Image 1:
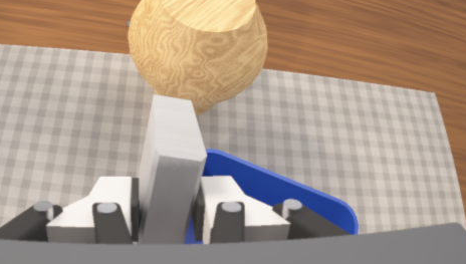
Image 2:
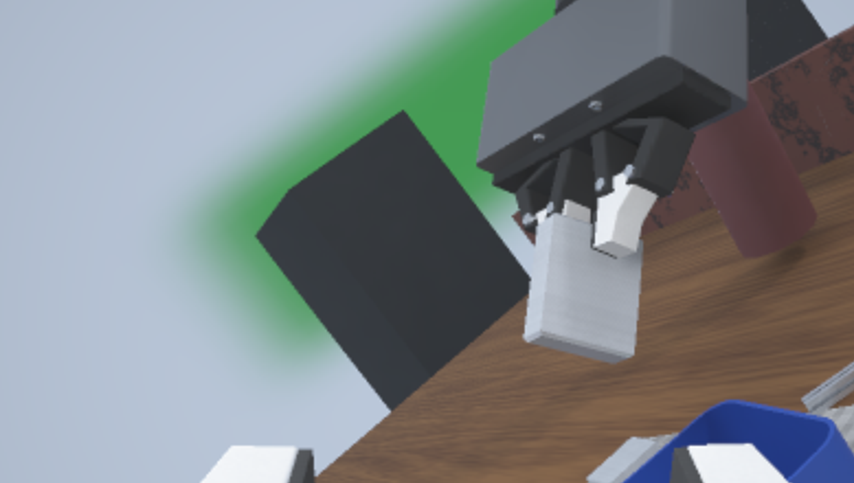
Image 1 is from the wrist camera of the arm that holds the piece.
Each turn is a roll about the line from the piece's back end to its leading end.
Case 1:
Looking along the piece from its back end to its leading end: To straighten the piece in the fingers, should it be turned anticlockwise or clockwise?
anticlockwise
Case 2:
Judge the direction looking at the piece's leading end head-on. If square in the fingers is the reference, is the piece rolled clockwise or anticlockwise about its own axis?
anticlockwise
